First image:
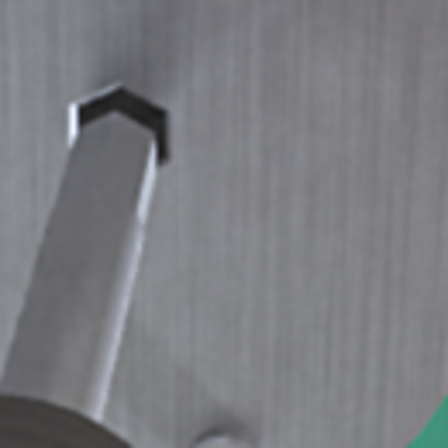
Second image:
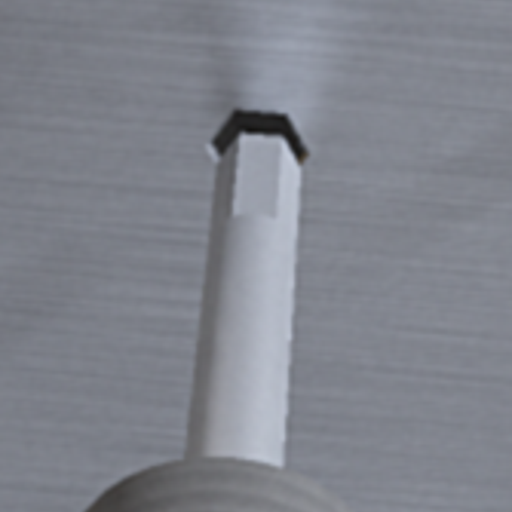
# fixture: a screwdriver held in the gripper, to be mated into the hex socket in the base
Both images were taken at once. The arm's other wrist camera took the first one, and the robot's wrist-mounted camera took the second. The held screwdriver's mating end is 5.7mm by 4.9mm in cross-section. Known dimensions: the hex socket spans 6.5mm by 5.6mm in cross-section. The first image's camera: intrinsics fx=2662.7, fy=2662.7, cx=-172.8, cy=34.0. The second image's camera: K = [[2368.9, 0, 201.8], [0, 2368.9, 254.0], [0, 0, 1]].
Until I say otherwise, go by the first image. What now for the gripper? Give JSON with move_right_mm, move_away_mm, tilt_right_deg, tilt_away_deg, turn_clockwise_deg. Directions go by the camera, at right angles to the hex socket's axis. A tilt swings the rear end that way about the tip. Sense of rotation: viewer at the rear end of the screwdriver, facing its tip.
{"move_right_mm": 0.0, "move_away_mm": -0.2, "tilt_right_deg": 0, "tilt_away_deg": 0, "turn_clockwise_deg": 0}
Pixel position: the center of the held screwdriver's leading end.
(116, 148)
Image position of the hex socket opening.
(120, 133)
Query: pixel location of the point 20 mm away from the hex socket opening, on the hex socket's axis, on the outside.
(75, 302)
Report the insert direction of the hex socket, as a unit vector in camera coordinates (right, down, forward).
[0.22, -0.44, 0.87]
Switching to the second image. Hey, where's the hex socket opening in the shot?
(257, 149)
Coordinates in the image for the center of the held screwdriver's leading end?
(259, 163)
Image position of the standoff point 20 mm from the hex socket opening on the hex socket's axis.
(241, 329)
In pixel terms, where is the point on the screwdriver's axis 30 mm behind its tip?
(234, 453)
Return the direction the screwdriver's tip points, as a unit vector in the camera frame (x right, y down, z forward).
[0.07, -0.59, 0.81]
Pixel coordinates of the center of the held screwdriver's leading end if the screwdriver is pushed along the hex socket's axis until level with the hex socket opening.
(260, 149)
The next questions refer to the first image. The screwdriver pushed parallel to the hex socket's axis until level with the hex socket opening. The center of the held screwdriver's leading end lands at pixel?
(120, 136)
